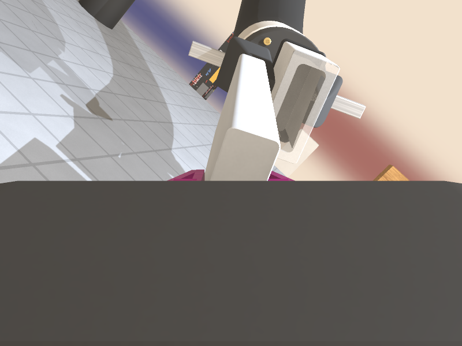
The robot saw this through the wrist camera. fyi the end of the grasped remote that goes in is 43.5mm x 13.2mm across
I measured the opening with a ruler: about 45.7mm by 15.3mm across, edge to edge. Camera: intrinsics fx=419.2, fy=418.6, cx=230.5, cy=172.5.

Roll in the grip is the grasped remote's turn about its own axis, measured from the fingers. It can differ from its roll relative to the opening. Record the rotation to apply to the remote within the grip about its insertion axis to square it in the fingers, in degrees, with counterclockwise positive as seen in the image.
+18°
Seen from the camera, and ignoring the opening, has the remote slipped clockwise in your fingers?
Yes
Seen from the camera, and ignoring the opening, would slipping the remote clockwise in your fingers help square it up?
No
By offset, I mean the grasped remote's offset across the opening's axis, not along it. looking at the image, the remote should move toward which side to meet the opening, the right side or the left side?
the right side
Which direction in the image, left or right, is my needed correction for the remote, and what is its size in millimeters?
Right, 28.7 mm
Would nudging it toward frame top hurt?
Yes
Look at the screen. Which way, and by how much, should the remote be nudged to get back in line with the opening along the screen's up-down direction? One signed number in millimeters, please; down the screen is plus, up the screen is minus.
+6.0 mm
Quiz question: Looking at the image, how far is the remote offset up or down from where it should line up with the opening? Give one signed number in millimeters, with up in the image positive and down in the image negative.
+6.0 mm
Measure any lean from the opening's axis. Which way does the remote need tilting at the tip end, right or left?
Left
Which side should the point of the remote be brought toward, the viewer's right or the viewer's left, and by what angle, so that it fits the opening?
The viewer's left, 3°
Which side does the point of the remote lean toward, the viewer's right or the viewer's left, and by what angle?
The viewer's right, 3°
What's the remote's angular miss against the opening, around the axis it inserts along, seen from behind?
2 degrees counterclockwise
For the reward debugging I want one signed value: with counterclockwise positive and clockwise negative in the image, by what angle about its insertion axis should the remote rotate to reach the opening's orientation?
-2°
